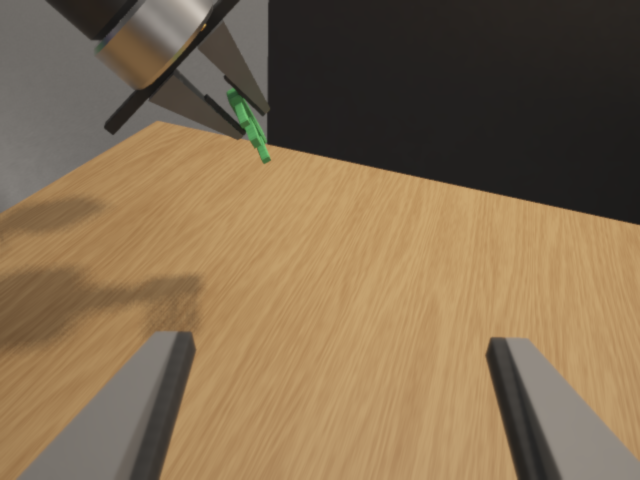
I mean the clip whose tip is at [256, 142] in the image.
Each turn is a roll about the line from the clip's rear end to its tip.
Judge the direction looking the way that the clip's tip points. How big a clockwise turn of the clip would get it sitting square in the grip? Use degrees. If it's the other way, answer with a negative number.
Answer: 16
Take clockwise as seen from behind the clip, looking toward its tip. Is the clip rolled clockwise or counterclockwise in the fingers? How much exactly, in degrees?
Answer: Counterclockwise, 16 degrees
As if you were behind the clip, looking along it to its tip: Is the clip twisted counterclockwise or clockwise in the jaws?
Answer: Counterclockwise
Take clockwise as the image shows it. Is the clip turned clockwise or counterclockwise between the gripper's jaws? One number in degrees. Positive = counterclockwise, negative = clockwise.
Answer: -16
